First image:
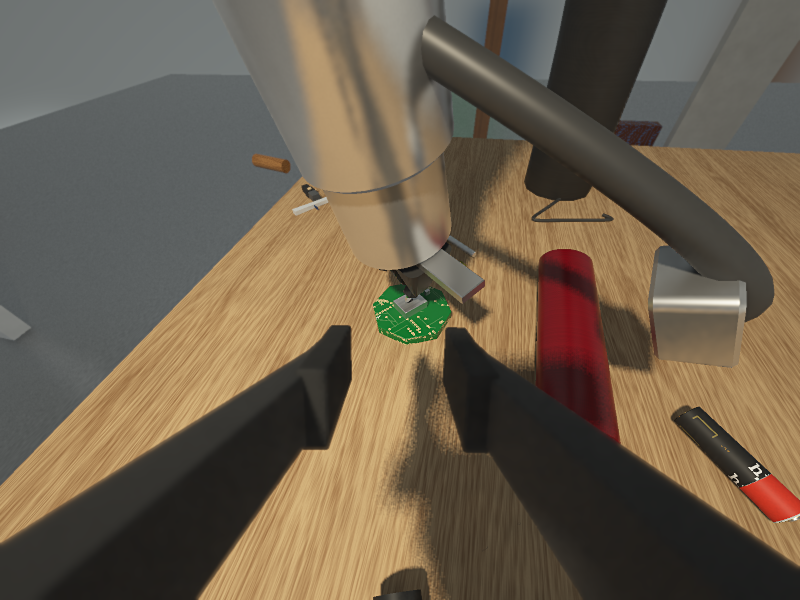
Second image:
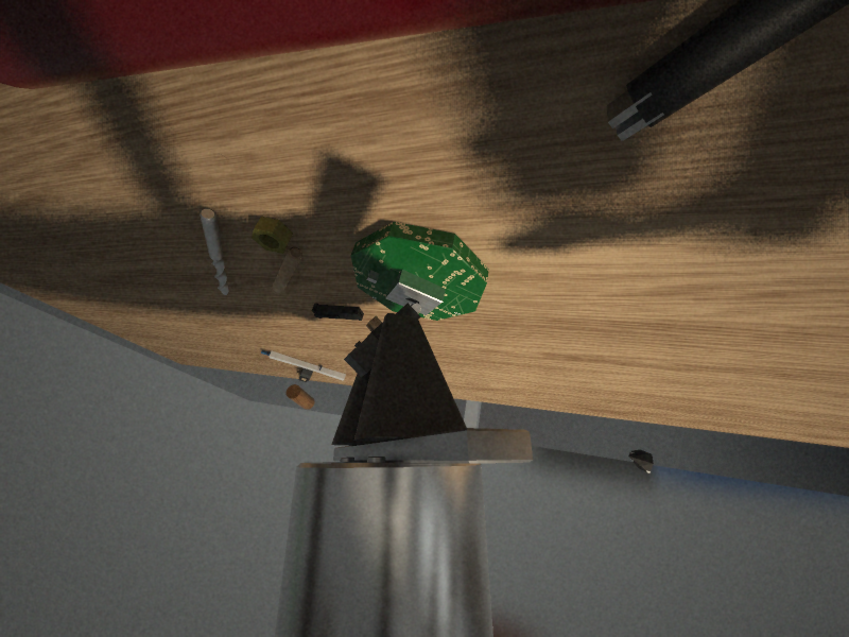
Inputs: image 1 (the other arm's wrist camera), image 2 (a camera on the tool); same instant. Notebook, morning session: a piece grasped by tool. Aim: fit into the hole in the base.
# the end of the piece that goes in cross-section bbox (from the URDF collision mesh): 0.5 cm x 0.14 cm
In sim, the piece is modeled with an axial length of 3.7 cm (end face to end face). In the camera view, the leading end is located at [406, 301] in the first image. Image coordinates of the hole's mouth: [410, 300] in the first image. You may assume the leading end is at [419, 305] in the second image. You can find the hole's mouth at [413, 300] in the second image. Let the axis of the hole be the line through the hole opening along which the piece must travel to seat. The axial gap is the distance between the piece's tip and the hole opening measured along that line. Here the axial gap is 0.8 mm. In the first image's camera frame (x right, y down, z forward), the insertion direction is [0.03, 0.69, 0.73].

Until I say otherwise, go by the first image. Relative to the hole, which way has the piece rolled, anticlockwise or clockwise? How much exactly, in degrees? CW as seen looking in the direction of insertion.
Unclear from this view: probably between 5.0° clockwise and 23.0° anticlockwise. A closer look or another angle would help.
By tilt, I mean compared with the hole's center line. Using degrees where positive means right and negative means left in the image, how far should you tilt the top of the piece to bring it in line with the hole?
-22.1°
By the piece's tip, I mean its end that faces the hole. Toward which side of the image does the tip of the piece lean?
Left
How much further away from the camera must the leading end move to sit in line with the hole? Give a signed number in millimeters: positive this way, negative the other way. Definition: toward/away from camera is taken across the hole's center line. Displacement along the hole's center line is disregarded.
1.8
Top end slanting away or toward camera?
away
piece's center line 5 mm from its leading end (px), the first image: [409, 295]
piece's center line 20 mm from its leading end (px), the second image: [387, 335]
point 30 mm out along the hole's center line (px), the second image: [395, 369]
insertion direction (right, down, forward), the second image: [0.20, -0.86, 0.47]
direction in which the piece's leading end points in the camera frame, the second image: [0.59, -0.59, 0.55]
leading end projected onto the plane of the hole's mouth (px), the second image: [419, 303]
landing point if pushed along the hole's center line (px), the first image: [407, 302]
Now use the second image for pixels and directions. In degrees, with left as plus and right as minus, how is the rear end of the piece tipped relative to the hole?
+26.9°
